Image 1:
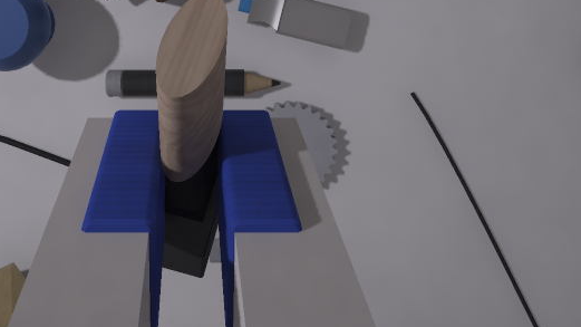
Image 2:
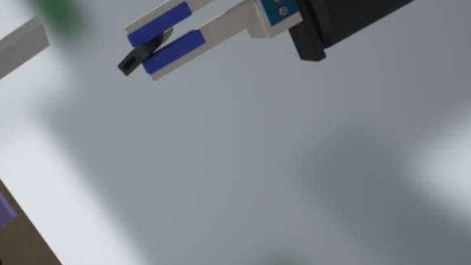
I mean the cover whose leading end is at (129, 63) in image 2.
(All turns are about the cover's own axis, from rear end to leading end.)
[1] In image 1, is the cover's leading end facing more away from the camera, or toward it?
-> away
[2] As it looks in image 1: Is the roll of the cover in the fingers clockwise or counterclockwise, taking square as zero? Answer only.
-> clockwise
